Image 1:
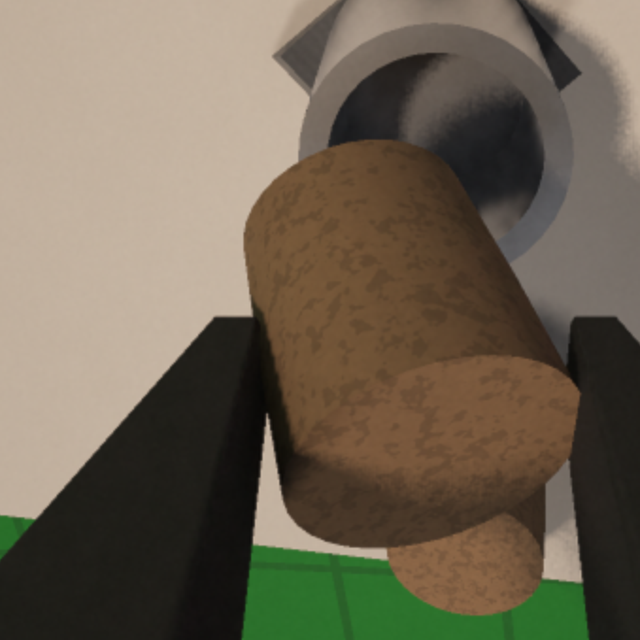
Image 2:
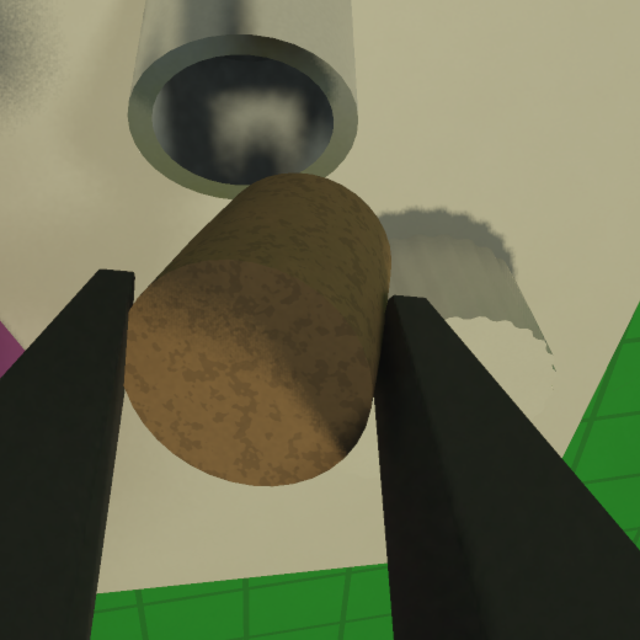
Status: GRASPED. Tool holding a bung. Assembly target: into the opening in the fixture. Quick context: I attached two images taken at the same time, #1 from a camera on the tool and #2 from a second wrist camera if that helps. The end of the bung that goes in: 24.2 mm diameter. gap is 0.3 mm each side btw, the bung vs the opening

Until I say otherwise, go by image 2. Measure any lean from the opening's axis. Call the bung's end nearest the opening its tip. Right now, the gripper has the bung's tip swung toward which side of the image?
Right
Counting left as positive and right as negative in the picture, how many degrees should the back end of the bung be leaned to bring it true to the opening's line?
-13.5°
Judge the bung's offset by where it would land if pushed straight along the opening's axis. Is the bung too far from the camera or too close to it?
Too far from the camera, by 1.2 mm.
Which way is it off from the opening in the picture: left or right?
Right
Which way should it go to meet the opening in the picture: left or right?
Left
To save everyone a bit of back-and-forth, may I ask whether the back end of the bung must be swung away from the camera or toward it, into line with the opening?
Away
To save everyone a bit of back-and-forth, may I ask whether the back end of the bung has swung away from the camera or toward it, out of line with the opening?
Toward
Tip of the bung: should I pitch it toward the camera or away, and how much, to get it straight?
Toward, 25.3°
